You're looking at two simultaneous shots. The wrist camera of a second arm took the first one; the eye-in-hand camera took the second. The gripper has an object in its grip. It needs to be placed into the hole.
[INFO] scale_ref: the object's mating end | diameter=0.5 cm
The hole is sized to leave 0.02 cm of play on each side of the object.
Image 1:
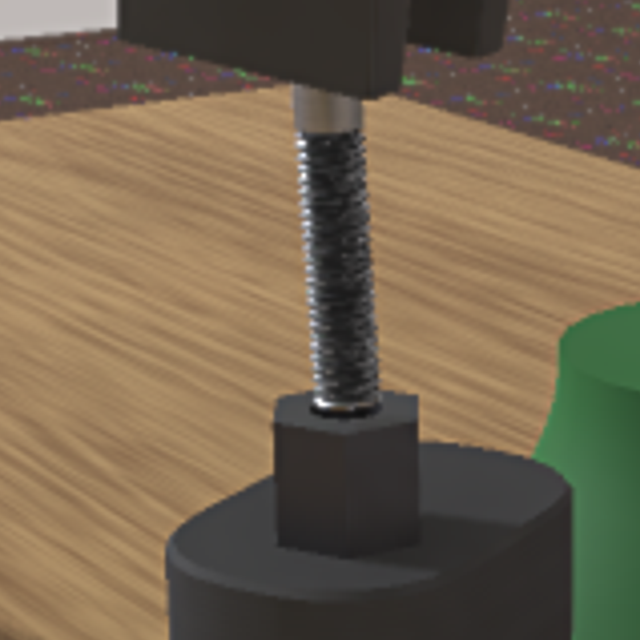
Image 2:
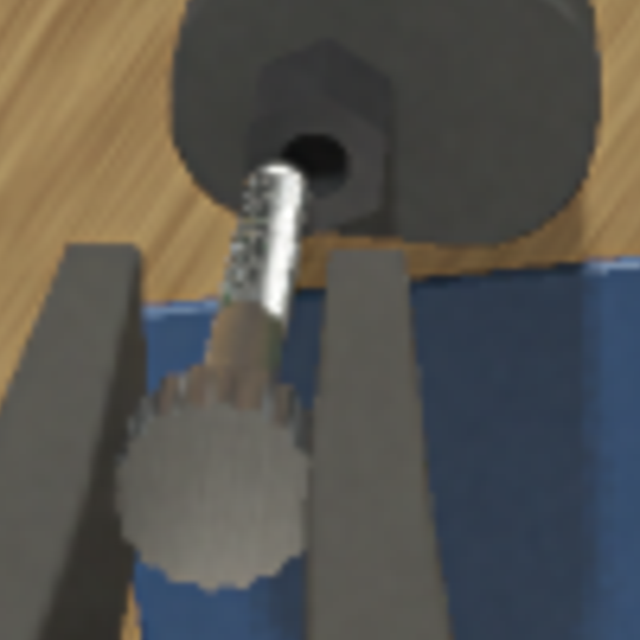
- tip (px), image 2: (277,194)
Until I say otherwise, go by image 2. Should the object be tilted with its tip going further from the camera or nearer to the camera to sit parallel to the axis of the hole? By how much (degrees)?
nearer, 2.0°
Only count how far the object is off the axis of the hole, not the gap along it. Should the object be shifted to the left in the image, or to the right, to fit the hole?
It should be shifted to the right.
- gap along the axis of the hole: 2 mm
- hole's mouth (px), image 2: (314,165)
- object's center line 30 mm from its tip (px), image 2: (230,420)
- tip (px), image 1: (348,399)
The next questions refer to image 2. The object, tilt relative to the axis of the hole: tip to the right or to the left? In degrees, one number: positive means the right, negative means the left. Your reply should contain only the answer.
0.9
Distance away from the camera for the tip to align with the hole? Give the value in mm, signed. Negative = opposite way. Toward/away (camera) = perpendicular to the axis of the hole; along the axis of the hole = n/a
-2
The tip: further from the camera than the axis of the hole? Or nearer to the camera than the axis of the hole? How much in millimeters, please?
further, 2 mm
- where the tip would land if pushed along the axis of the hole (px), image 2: (279,183)
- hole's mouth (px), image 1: (346,408)
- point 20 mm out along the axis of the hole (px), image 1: (338,137)
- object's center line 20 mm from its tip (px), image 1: (329,123)
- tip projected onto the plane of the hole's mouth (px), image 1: (348,421)
